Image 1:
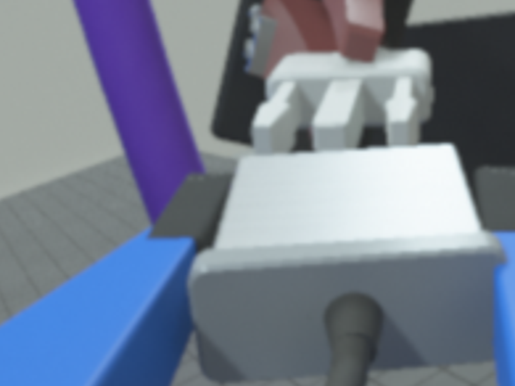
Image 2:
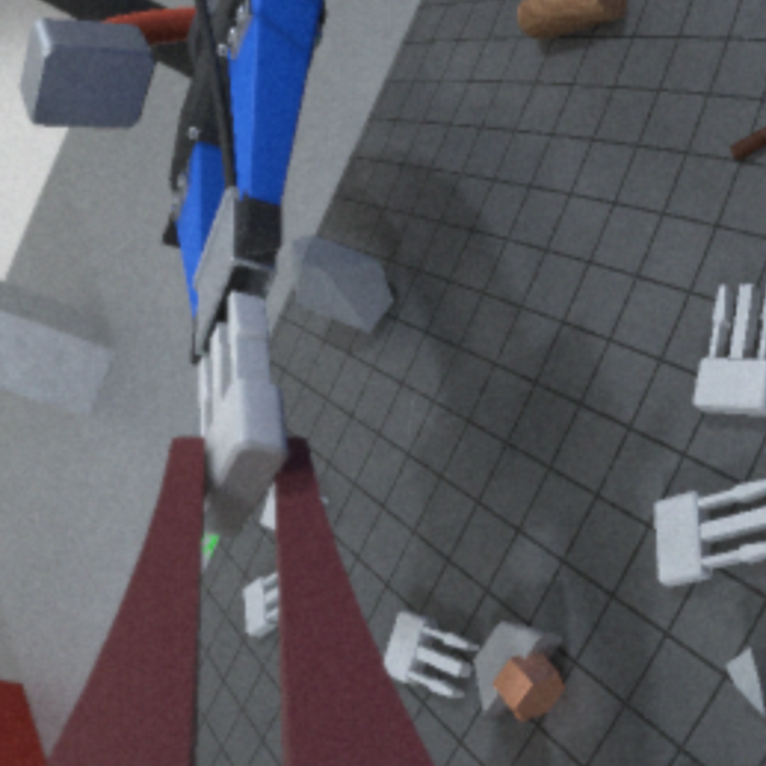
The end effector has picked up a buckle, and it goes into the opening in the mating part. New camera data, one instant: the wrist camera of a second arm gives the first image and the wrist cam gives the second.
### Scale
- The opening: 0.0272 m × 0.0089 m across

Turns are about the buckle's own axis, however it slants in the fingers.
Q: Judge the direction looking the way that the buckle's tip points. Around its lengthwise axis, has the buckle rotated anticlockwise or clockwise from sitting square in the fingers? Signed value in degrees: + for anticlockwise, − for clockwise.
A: -19

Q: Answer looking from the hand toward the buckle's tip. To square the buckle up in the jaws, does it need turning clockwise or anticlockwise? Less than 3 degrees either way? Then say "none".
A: anticlockwise

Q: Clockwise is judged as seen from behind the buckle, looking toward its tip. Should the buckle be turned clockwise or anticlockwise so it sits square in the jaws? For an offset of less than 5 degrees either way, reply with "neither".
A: anticlockwise
